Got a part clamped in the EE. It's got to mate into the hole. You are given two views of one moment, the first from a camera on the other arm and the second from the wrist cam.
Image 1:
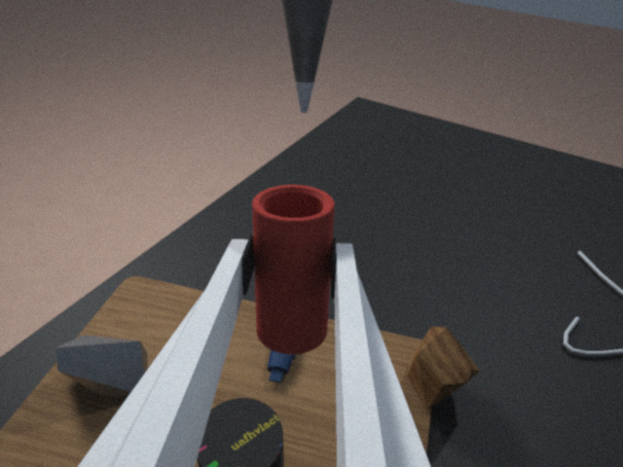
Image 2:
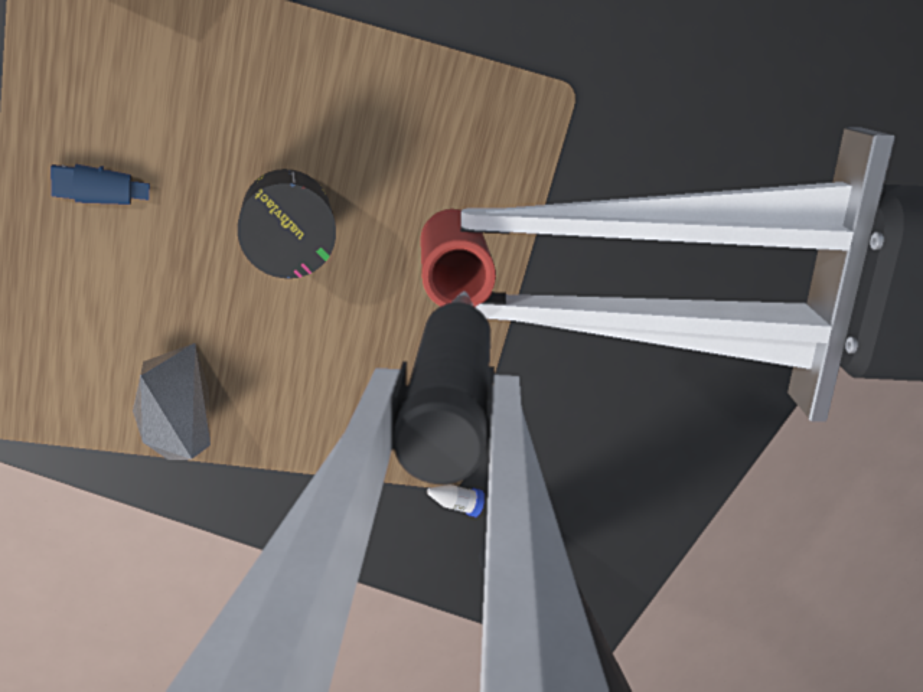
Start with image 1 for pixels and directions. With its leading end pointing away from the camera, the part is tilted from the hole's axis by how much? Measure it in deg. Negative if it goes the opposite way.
-7
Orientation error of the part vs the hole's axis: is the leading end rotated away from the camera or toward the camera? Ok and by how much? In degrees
7° toward
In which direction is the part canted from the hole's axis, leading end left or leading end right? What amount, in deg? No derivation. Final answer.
0°
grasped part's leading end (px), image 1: (303, 112)
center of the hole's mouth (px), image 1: (293, 201)
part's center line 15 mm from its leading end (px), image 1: (305, 51)
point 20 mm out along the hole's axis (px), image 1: (294, 134)
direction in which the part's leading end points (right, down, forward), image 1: [-0.03, 0.92, 0.40]
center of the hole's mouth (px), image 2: (459, 276)
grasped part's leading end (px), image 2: (464, 294)
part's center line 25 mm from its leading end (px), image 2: (459, 325)
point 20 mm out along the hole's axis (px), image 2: (463, 296)
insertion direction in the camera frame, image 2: [-0.06, -0.38, 0.92]
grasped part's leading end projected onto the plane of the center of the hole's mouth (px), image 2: (458, 269)
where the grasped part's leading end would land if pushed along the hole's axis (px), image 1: (302, 201)
